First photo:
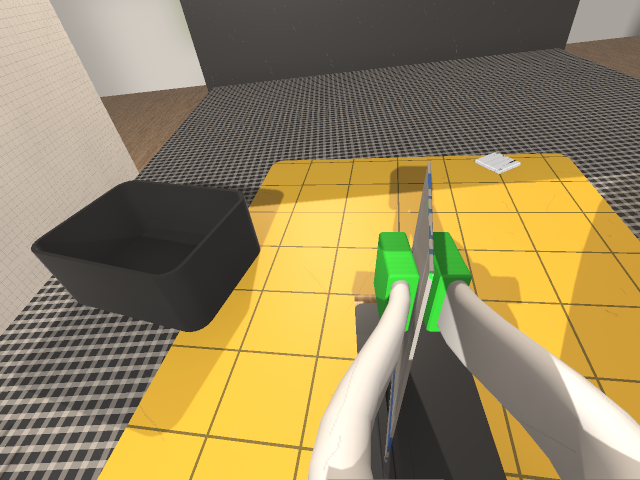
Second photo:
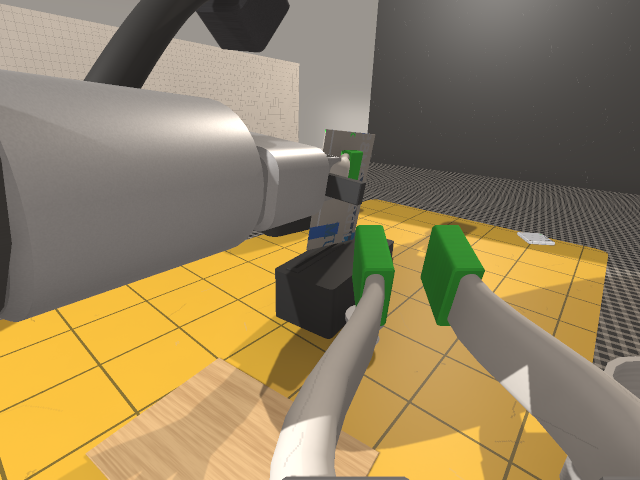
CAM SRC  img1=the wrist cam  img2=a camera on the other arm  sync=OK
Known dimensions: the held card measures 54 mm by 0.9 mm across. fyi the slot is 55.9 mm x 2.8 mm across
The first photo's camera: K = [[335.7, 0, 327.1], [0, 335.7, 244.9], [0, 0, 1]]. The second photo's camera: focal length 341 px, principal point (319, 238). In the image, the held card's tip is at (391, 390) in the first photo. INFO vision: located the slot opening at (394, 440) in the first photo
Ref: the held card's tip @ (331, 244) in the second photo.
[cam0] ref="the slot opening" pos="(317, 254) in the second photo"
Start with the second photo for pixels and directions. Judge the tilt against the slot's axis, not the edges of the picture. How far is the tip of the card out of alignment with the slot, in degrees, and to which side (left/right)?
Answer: 7 degrees, left
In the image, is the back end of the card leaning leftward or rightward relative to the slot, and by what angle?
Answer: Rightward, 7°
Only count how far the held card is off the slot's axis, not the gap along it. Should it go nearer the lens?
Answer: Yes
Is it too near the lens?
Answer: No
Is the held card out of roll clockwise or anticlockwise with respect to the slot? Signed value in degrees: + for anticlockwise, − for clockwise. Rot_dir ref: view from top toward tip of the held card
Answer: -12
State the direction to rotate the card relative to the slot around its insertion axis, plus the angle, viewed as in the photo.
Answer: counterclockwise, 12°
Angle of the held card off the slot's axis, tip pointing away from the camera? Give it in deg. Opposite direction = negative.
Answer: -1
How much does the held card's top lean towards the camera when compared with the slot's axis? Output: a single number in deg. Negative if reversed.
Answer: -1
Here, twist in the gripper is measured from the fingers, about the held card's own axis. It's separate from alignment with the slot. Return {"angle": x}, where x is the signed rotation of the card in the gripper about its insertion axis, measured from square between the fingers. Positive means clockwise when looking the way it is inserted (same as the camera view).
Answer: {"angle": 13}
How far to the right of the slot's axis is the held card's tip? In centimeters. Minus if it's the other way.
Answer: 1.03
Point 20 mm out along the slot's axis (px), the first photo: (396, 417)
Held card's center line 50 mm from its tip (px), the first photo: (409, 303)
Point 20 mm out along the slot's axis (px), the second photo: (318, 229)
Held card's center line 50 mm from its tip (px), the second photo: (343, 182)
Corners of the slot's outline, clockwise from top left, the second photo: (293, 267), (335, 242), (337, 243), (296, 268)
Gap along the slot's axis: 0.26 cm
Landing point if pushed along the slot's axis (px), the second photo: (331, 247)
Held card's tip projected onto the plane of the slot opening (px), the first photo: (391, 393)
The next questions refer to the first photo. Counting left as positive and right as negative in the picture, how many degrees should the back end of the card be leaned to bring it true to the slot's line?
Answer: 5°
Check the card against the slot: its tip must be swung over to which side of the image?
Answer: Right
